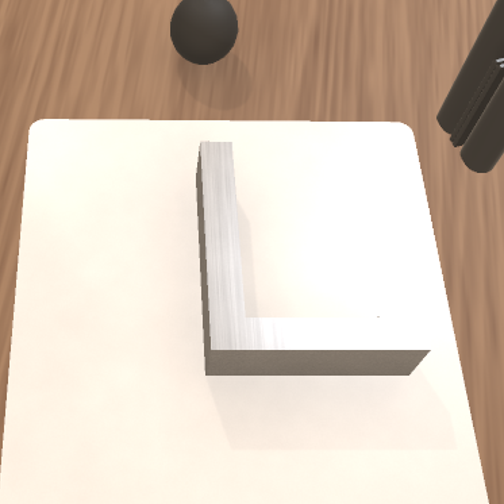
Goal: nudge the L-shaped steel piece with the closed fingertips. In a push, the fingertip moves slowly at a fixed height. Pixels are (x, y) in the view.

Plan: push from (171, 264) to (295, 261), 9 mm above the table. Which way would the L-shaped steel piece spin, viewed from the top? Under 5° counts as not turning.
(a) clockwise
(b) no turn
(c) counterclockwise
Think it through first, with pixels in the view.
In the view, it goes mostly right.
The center of mass is at (262, 291). Projected to the push's height, it's at (260, 297).
The push's line passes above the center of mass.
Pushing right, above the center of mass, turns it clockwise.
Answer: a
